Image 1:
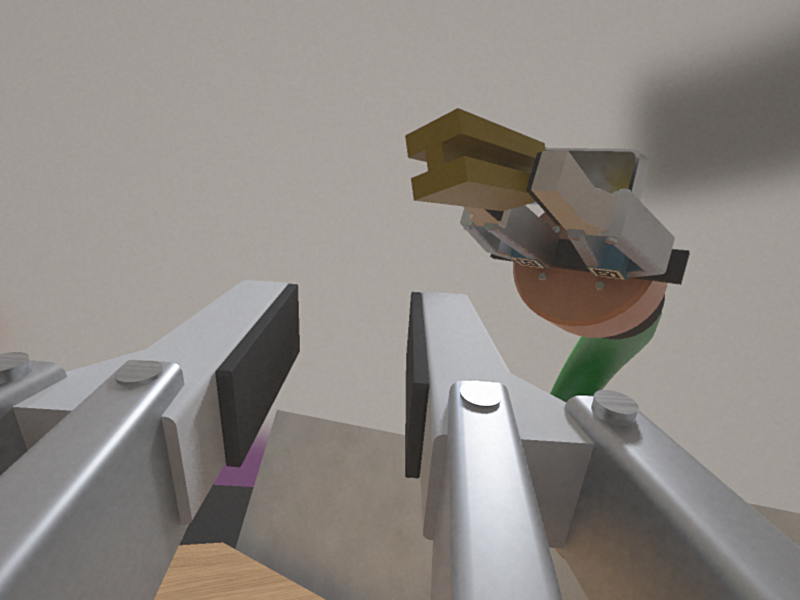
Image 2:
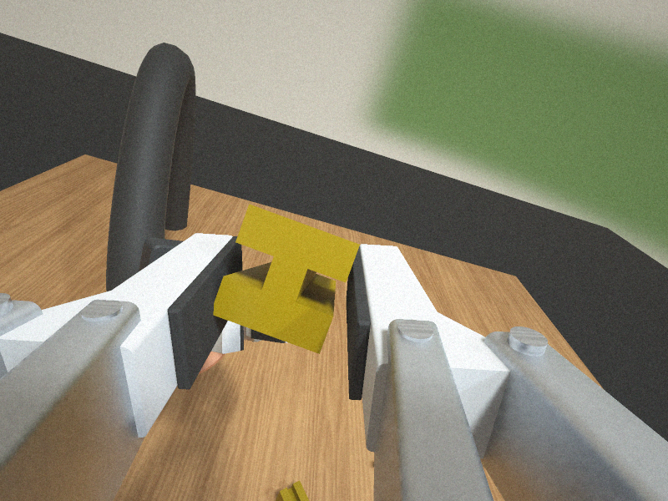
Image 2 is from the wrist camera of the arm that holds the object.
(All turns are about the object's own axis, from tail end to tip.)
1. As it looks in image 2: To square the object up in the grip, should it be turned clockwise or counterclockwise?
Counterclockwise
